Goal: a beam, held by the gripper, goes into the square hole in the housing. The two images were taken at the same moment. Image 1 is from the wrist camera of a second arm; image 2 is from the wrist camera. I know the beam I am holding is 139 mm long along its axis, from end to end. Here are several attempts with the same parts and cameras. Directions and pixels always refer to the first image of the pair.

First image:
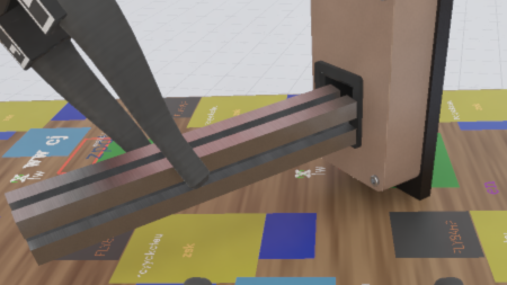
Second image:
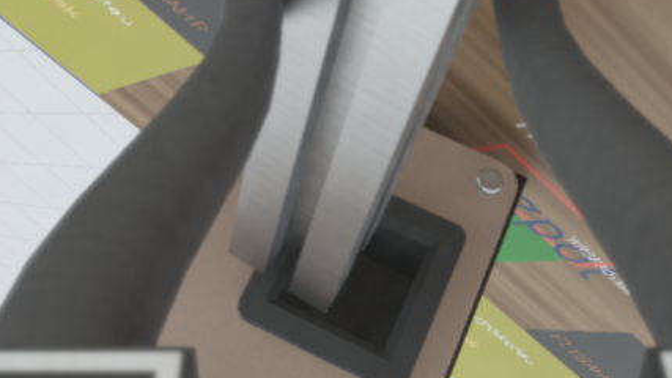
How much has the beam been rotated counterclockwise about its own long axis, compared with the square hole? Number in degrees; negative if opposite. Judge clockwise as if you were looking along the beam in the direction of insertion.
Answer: -5
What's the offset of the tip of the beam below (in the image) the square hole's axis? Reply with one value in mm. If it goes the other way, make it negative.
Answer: 4.7
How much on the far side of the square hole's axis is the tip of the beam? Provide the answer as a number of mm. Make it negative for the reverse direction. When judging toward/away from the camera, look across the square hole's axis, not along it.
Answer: -9.1
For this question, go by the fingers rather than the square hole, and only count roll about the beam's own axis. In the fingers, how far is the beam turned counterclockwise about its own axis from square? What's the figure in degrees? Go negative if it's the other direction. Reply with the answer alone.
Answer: -30
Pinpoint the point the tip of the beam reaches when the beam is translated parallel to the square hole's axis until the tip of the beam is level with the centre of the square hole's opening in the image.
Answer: [349, 112]
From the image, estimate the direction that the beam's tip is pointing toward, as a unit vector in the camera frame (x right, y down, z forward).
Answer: [0.85, -0.40, 0.33]
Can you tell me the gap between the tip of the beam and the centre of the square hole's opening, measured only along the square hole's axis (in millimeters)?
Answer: 3.6 mm

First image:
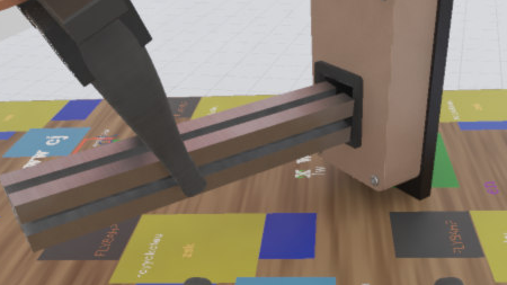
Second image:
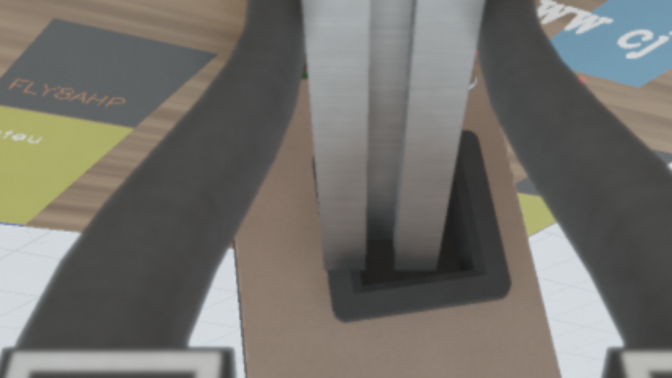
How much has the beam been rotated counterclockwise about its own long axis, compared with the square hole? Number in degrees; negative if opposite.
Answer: -8
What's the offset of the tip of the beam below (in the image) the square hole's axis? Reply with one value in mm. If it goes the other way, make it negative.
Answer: 2.9
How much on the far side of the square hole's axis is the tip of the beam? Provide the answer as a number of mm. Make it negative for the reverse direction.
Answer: -4.8
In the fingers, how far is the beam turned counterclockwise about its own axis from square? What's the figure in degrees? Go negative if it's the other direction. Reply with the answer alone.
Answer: 0
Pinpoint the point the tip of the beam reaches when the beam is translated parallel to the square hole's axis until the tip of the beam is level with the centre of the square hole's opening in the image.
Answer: [343, 109]
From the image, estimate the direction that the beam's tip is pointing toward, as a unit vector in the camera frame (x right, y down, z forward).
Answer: [0.82, -0.38, 0.42]
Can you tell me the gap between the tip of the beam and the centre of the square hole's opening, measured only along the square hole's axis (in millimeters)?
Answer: 3.0 mm

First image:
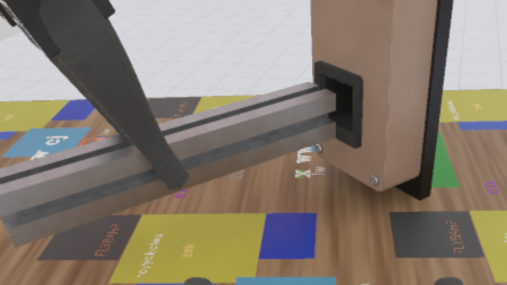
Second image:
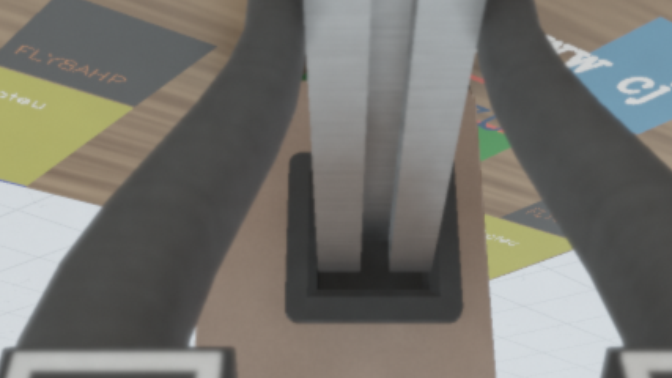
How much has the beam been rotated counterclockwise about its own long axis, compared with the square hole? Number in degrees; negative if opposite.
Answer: 0
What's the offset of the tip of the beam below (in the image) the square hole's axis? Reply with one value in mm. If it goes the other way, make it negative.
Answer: 0.0
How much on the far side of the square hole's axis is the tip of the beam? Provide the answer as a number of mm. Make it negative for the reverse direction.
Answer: 0.0
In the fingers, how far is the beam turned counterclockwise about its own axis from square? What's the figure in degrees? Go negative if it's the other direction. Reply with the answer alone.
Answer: 0
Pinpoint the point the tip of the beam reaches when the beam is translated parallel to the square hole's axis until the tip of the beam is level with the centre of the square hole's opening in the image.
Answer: [335, 105]
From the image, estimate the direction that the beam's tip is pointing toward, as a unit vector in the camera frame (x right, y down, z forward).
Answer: [0.82, -0.38, 0.42]
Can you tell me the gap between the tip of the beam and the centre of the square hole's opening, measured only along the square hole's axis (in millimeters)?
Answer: 7.6 mm

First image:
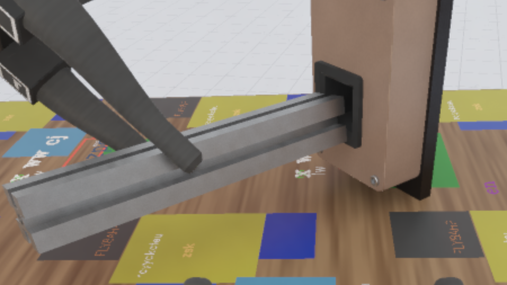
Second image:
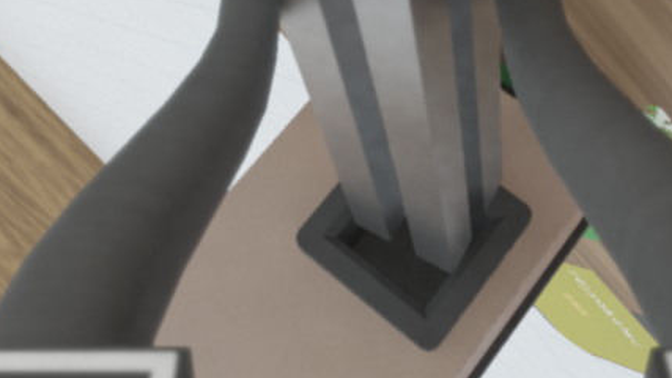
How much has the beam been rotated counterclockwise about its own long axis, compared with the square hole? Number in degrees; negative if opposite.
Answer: 9
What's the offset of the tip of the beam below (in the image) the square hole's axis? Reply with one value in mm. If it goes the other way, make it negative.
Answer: 4.2
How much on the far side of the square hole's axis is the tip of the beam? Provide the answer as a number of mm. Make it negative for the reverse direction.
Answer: 2.0
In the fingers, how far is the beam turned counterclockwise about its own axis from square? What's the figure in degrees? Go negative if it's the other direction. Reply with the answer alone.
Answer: -30
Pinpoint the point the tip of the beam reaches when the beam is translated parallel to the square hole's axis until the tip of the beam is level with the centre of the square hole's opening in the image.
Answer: [335, 115]
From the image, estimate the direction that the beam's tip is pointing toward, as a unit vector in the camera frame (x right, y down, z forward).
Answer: [0.78, -0.39, 0.49]
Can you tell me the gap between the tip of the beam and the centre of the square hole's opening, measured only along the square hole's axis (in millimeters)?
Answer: 2.9 mm

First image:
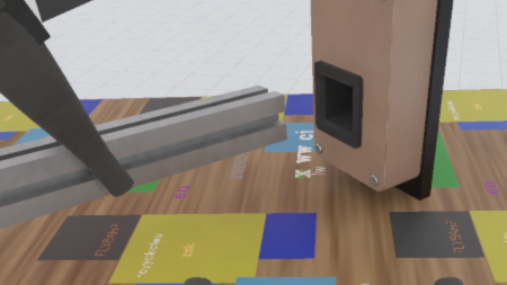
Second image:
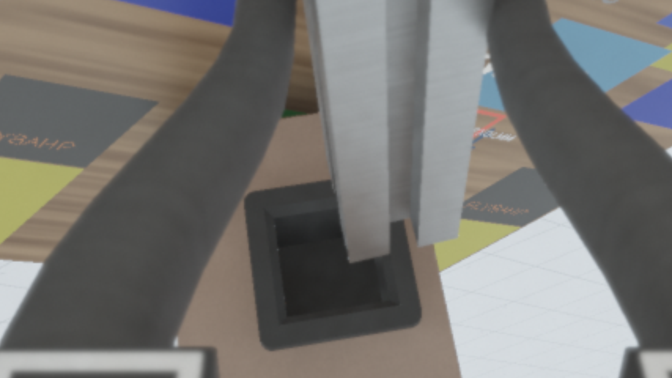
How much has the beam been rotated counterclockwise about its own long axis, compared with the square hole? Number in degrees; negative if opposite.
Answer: 3
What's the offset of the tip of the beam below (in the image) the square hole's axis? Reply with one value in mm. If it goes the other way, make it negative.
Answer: -5.1
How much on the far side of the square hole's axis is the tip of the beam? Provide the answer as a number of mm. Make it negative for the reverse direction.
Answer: 10.3
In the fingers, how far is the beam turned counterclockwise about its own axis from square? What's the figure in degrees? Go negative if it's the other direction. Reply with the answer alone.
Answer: 12
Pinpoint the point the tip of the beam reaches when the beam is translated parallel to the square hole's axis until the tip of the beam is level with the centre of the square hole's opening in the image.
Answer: [320, 97]
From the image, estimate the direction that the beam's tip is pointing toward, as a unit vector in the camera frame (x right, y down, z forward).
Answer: [0.79, -0.37, 0.48]
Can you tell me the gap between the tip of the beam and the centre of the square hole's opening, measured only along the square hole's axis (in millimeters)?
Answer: 26.7 mm

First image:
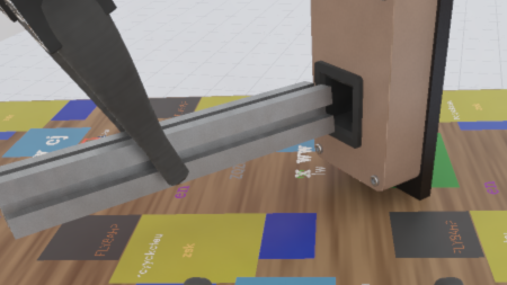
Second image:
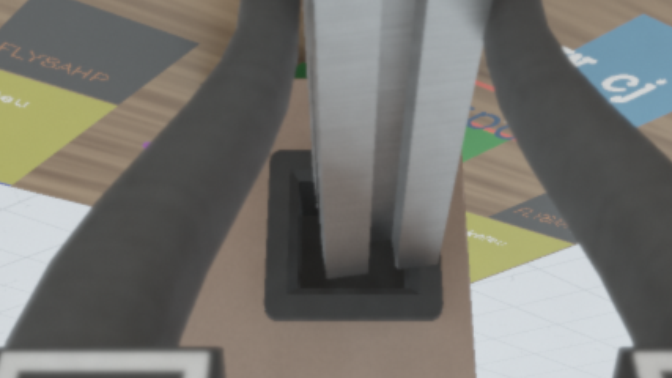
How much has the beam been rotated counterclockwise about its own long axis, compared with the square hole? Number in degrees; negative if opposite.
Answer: 8
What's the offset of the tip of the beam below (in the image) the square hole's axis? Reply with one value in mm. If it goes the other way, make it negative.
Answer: -1.7
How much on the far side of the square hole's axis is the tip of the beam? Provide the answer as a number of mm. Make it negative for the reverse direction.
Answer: 3.3
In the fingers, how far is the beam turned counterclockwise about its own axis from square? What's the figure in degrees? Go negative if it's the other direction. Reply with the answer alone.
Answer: 8
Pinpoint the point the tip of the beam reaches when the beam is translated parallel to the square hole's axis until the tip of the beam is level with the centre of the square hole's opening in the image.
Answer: [330, 102]
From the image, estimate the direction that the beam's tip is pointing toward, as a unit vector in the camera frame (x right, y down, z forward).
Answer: [0.82, -0.38, 0.42]
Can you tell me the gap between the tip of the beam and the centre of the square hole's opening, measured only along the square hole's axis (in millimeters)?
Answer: 6.3 mm
